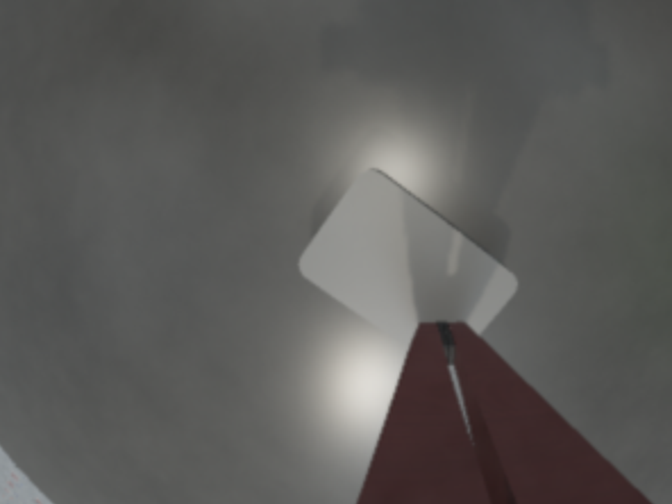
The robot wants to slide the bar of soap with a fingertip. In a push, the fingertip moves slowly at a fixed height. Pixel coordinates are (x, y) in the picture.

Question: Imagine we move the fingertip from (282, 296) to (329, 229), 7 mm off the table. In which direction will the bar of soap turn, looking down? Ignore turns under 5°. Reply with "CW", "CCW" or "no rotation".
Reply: CW
